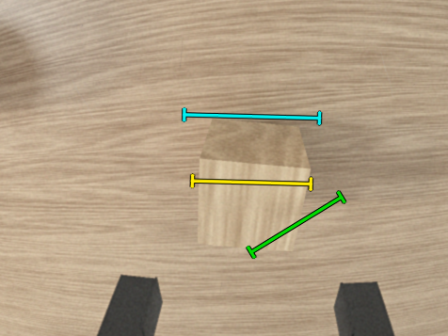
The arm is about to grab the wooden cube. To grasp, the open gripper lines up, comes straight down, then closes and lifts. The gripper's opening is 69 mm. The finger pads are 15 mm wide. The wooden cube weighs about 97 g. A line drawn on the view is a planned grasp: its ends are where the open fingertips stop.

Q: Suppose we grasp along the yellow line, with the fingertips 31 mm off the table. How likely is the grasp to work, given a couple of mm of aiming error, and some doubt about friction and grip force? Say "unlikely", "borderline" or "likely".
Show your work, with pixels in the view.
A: Open fingertips: [192, 180] and [310, 184]
Way in: clear.
The fingers overlap it by 24 mm from their tips.
Width at the pads: 55 mm
Once gripped, the pads press on it about 5° from head-on.
Weight: about 97 g
Center of mass: [250, 182], 2 mm horizontally from the middle of where it's gripped
The pads can hold that.
Answer: likely
